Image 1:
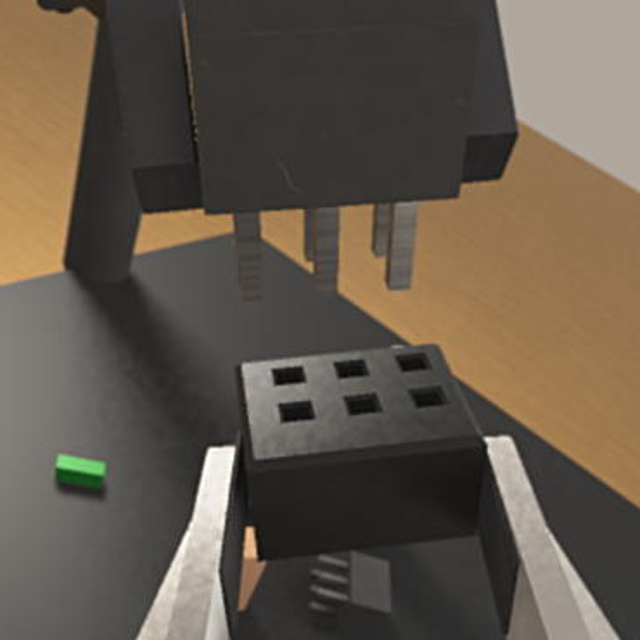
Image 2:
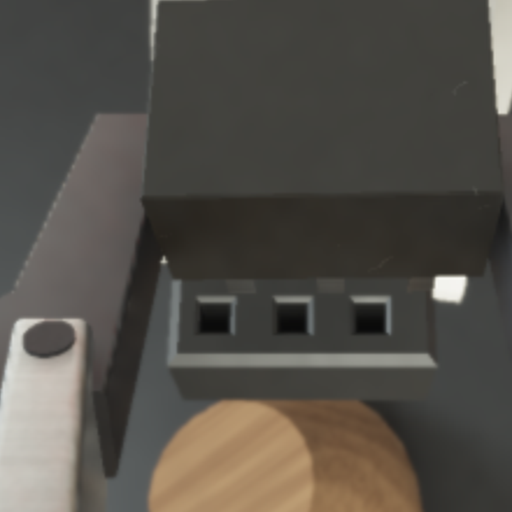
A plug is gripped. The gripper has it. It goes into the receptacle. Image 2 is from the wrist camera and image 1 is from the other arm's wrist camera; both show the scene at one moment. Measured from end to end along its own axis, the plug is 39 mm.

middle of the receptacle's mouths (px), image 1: (356, 385)
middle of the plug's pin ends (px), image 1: (320, 273)
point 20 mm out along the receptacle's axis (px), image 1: (356, 285)
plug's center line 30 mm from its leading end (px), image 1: (321, 77)
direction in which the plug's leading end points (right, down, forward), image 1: [0.02, 0.72, 0.69]
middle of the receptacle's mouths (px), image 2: (293, 279)
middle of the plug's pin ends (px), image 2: (331, 239)
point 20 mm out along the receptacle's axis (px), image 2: (289, 229)
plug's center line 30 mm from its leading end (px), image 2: (324, 131)
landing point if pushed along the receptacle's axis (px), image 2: (330, 292)
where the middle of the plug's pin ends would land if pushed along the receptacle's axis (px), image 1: (323, 382)
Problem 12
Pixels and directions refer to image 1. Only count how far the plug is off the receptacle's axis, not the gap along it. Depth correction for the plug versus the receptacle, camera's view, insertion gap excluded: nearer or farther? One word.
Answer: nearer
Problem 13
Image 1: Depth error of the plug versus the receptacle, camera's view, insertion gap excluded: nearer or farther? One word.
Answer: farther
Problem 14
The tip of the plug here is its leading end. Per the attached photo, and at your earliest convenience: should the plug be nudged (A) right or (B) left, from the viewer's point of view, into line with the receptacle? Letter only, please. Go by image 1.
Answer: A
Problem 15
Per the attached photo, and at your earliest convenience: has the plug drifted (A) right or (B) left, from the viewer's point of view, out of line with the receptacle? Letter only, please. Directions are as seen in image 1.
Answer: B
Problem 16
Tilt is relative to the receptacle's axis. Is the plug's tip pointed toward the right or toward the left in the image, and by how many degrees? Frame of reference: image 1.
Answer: Toward the left, 2°
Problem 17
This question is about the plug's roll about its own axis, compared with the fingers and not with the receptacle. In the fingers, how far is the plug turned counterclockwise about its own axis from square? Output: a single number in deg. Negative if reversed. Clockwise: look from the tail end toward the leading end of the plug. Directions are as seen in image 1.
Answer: 0
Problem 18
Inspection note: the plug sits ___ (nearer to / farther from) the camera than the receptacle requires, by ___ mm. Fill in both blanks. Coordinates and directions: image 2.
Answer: Nearer to, 2.4 mm
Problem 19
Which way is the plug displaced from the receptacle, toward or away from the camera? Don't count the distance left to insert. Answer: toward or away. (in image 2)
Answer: toward
